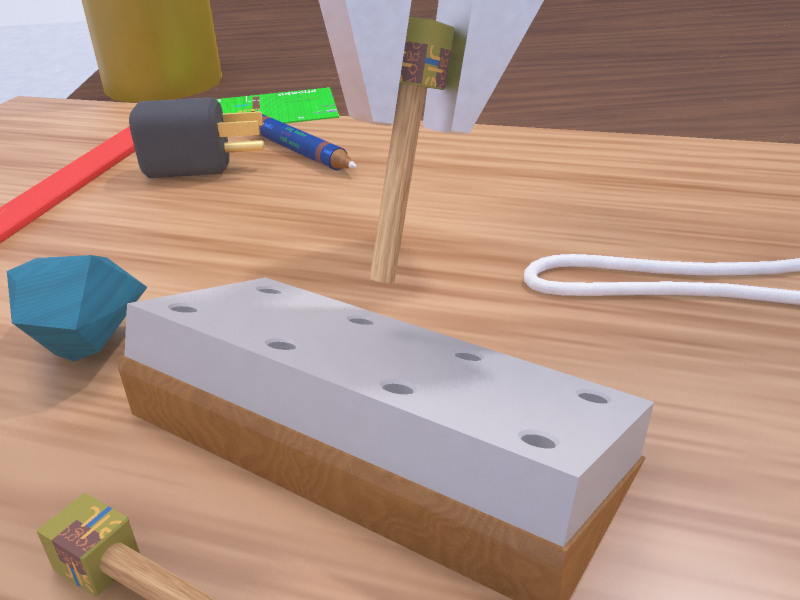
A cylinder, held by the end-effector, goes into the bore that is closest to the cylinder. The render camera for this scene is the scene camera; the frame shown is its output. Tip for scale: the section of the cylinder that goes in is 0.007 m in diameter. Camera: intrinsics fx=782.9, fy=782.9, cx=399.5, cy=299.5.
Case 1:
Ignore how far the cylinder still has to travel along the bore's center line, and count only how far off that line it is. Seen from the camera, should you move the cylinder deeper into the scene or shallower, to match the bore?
Deeper
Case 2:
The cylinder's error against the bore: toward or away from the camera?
Toward
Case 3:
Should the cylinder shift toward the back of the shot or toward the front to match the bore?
Toward the back
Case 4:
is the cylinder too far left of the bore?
no
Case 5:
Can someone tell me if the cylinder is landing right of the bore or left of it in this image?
It's landing right of it.
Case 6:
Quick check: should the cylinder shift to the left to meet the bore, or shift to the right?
It should shift to the left.
